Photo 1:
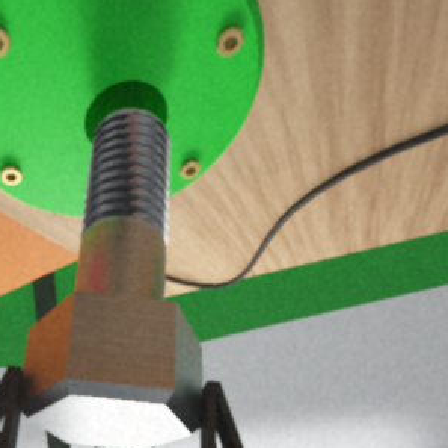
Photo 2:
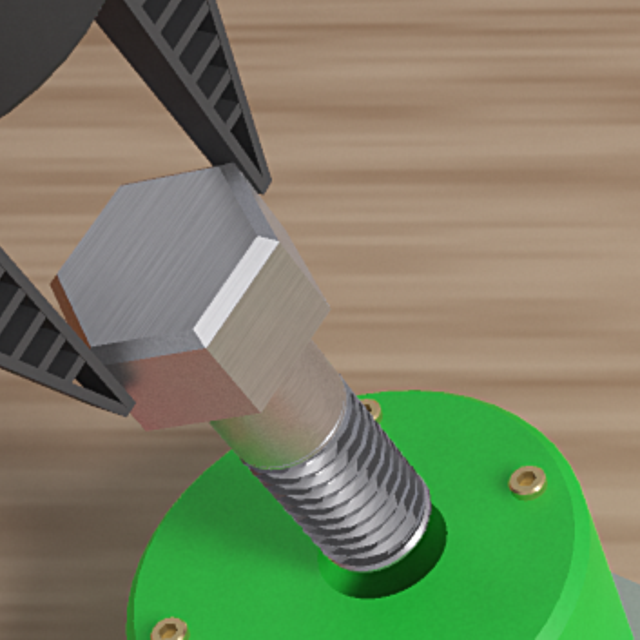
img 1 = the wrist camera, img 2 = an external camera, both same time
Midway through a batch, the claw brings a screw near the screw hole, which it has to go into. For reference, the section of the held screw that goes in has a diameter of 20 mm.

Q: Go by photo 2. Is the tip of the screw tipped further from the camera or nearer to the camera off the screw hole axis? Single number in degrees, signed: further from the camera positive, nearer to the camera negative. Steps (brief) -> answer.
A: Tip at (376, 519)
50 mm back along its center line: (237, 353)
If it were straight, that would be at (281, 300)
The difference has a component of 24.4 px nearer to the camera
At about 4.57 px/mm, that's 24.4 / 4.57 = 5.3 mm
Its back end leans asin(5.3 / 50) = 6° that way, so its tip points further from the camera
So: 6
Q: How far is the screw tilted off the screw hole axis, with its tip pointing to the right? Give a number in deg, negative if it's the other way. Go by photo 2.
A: 10
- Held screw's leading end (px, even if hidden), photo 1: (131, 141)
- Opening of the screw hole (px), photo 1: (126, 121)
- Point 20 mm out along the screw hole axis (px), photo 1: (138, 181)
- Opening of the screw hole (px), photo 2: (382, 545)
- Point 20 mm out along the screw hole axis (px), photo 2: (346, 463)
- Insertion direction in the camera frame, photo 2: [0.28, 0.71, 0.64]
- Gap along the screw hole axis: 6.2 mm
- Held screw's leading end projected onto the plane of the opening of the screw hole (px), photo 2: (387, 544)
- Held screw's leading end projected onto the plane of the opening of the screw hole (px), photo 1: (127, 123)
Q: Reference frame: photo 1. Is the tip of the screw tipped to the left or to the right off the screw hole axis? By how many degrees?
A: Right, 11°
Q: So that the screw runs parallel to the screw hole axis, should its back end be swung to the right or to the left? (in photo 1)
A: Right
